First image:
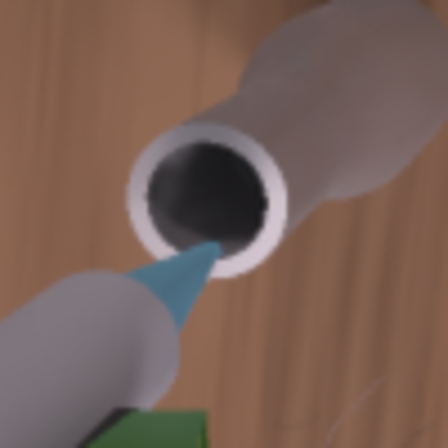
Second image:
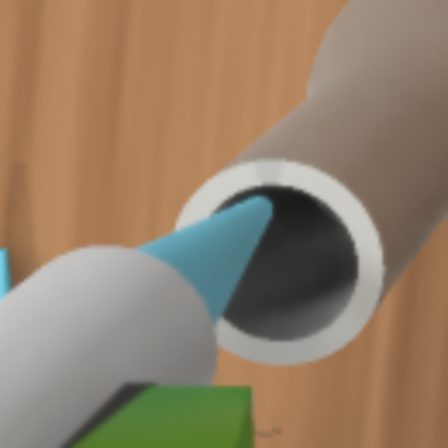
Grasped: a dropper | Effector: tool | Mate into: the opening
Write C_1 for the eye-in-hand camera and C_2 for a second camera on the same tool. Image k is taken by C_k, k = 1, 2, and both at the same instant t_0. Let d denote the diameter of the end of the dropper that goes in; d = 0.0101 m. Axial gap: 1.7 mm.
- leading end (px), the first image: (211, 250)
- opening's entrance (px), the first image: (207, 201)
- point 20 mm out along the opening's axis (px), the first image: (151, 244)
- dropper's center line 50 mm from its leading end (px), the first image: (42, 398)
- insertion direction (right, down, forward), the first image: [0.00, -0.21, 0.98]
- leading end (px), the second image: (259, 208)
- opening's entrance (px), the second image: (277, 263)
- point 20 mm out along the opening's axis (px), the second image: (205, 339)
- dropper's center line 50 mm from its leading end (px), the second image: (32, 423)
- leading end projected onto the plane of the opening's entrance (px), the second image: (265, 203)
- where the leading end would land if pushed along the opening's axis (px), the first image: (215, 246)
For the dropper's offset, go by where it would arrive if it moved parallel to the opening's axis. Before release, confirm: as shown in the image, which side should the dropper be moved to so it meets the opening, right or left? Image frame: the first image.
Left
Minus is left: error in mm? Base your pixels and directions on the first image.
1 mm
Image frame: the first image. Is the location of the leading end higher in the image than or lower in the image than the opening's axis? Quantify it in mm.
lower, 5 mm
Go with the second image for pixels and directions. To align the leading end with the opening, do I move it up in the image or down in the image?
down
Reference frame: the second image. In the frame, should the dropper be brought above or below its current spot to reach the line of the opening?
Below
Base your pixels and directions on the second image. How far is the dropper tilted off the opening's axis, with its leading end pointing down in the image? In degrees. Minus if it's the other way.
0
